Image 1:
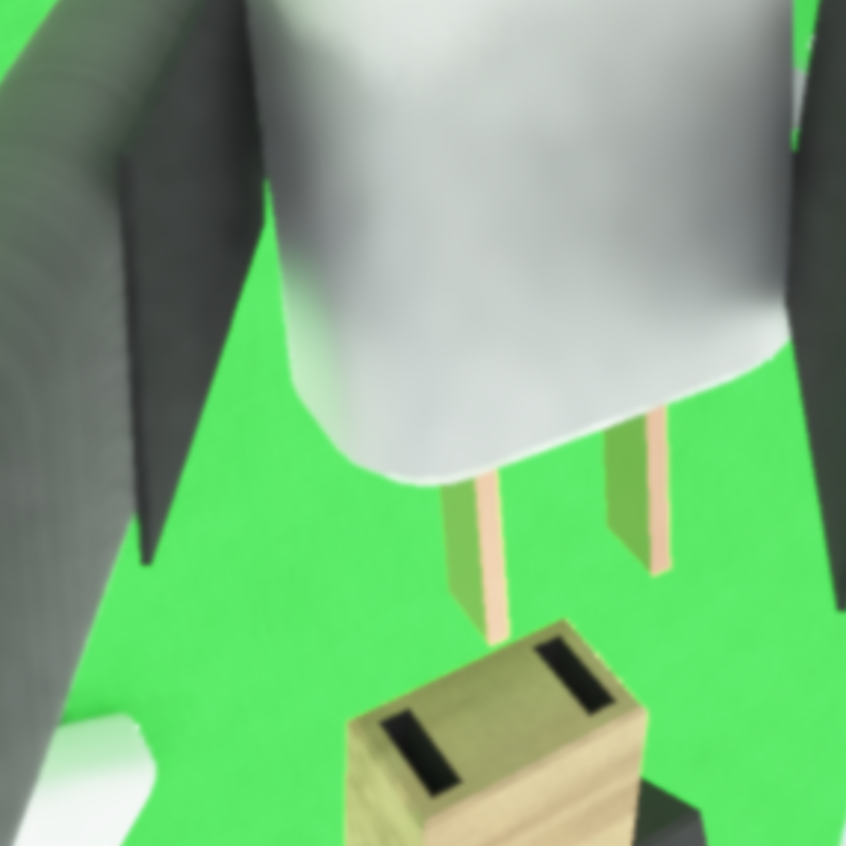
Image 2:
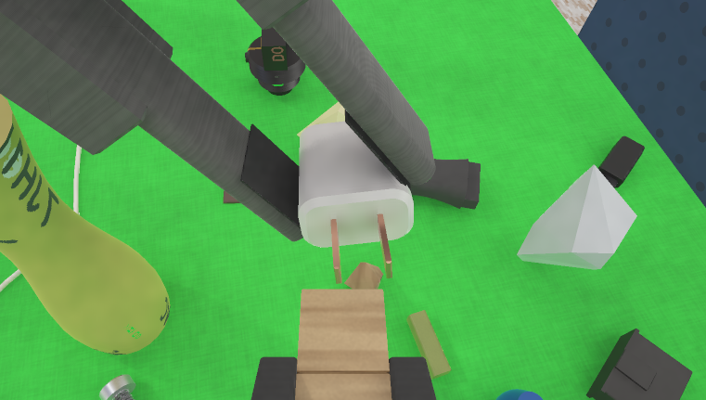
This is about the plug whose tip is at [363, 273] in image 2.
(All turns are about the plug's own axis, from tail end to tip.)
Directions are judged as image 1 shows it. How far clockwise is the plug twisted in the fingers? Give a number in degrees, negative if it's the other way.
-30
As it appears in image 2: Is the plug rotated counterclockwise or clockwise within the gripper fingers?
Clockwise
